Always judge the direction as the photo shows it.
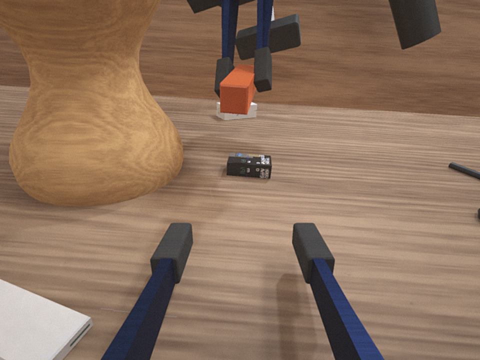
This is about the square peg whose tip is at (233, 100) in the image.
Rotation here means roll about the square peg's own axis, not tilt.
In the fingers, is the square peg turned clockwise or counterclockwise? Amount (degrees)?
16 degrees clockwise
